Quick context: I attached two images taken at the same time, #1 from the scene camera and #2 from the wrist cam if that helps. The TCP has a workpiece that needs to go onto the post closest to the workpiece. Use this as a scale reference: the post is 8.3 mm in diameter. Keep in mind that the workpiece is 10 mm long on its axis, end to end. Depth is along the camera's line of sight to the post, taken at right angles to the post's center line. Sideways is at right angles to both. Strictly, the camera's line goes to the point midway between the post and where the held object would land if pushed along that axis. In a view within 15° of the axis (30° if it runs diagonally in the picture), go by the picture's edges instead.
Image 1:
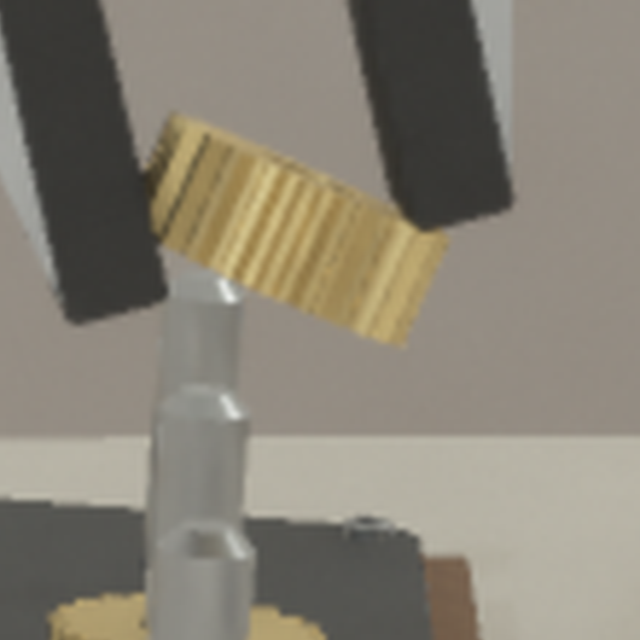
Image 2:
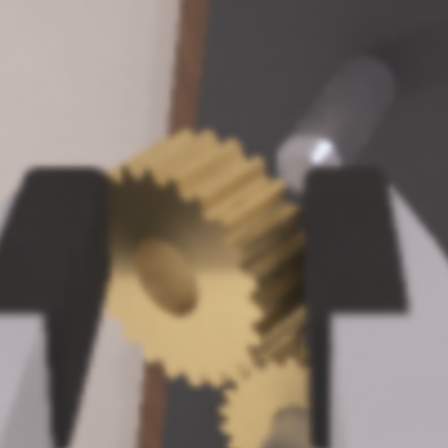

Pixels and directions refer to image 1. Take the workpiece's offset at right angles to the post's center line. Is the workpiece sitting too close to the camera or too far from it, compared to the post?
Too close

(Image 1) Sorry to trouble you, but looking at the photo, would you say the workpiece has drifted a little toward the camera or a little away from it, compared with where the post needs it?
toward

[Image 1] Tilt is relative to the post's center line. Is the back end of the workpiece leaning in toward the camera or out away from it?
away

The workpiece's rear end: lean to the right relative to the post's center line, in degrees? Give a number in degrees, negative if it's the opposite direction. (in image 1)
19

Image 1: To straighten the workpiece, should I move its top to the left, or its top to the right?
Top to the left
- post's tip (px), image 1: (208, 526)
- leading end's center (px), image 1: (262, 283)
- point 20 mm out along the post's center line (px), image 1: (227, 289)
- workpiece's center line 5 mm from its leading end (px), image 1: (287, 227)
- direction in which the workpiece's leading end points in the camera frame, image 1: [-0.40, 0.89, 0.22]
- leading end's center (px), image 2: (225, 238)
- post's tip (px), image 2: (304, 173)
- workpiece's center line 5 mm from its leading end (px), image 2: (195, 258)
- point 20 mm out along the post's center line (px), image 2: (251, 249)
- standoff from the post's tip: 20.9 mm
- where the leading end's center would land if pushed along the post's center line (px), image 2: (283, 159)
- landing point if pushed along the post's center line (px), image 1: (242, 531)

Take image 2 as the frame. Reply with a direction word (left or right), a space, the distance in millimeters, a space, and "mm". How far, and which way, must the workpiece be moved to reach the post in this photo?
right 3.0 mm
